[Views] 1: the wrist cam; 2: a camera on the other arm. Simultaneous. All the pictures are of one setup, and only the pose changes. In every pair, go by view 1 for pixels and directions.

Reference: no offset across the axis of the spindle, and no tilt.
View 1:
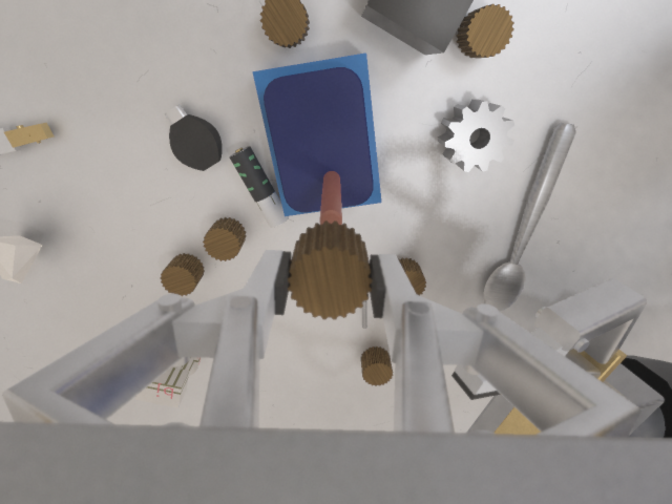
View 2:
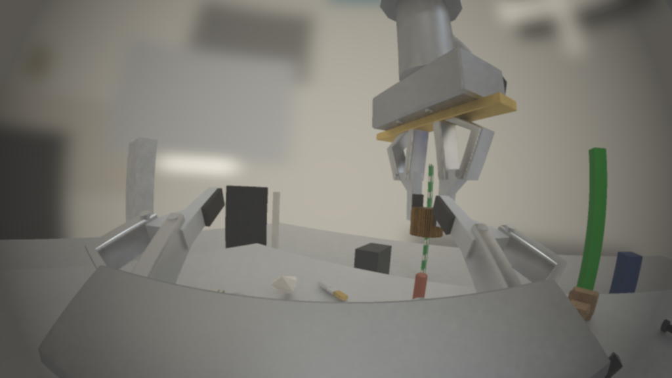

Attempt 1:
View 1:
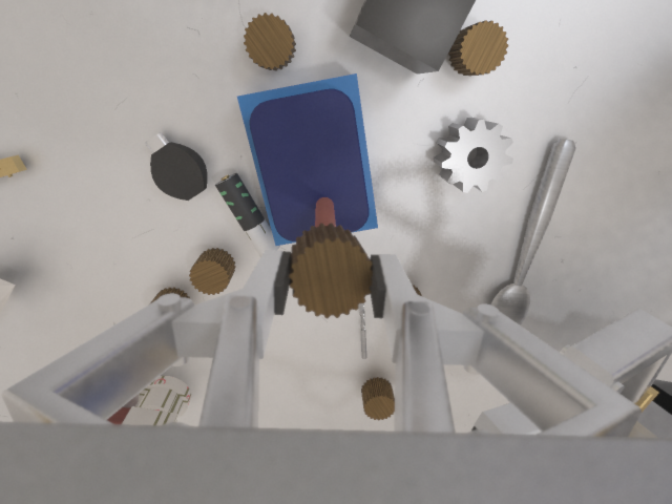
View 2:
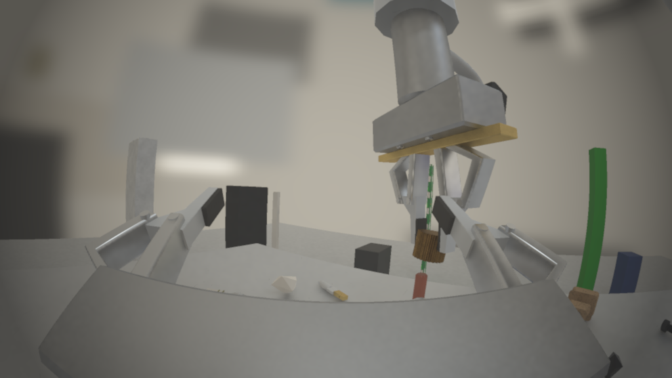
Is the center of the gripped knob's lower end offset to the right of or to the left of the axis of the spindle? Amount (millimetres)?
0.1 mm left
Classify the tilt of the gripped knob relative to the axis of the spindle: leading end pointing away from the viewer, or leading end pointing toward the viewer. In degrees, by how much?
6° away
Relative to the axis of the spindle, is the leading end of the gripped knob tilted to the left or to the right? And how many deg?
5° left
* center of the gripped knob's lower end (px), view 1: (326, 258)
